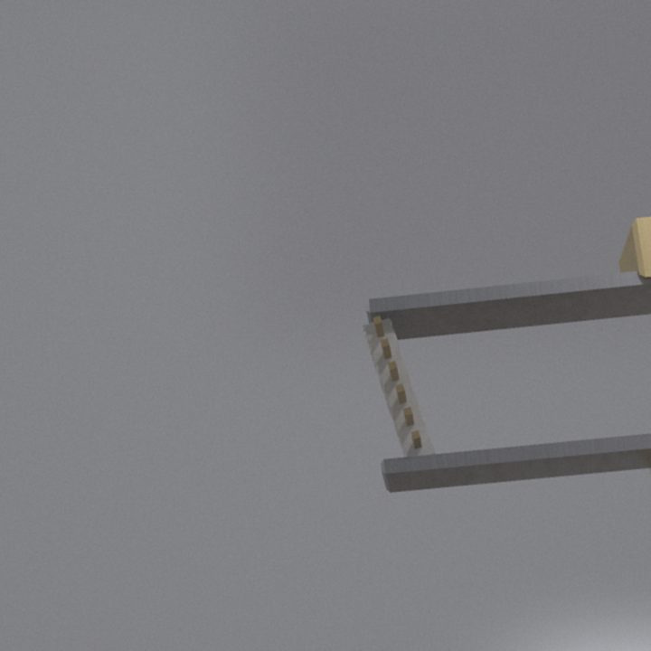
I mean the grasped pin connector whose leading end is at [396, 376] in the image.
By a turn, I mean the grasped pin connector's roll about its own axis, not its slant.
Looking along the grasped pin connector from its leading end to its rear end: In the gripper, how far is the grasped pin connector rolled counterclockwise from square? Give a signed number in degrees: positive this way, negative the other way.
12.4
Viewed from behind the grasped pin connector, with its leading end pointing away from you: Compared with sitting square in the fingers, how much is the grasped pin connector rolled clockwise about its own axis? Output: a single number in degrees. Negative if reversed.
12.4
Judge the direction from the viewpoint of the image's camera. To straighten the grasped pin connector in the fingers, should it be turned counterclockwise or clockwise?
clockwise
